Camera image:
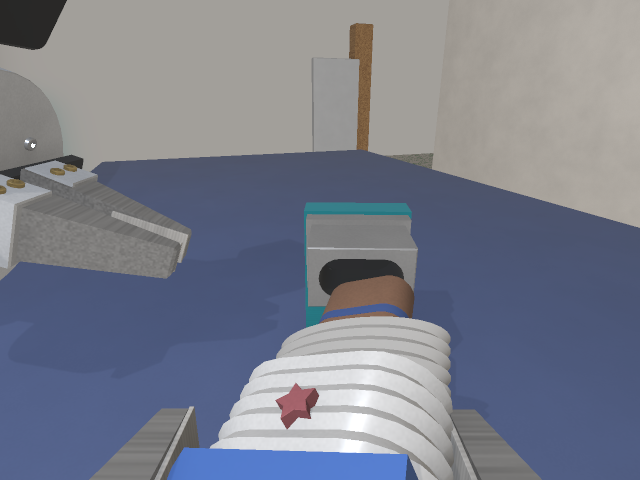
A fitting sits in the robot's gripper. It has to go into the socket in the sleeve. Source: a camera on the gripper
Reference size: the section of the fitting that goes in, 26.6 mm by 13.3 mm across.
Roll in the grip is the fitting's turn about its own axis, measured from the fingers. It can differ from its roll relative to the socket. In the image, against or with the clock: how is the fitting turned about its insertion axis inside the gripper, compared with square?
against the clock
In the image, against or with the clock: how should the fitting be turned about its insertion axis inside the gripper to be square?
with the clock
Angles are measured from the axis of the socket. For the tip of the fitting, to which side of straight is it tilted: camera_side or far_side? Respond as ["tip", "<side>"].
["tip", "camera_side"]
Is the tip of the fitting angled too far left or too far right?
Too far right
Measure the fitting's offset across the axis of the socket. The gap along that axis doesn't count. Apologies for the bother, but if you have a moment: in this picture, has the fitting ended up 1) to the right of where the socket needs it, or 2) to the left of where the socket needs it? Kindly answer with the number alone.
1
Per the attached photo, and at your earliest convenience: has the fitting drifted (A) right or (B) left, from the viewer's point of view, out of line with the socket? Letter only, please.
A
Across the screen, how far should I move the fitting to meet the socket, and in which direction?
2.5 mm to the left
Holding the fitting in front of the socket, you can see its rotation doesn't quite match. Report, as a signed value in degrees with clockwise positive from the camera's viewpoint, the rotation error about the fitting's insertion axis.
-21 degrees
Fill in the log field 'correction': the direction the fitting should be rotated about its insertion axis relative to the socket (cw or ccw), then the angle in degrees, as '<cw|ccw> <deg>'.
cw 21
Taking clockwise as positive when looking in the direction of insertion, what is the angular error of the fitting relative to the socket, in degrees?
-21°
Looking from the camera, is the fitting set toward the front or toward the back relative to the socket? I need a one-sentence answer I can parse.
It is set toward the back.
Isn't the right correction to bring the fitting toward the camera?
Yes
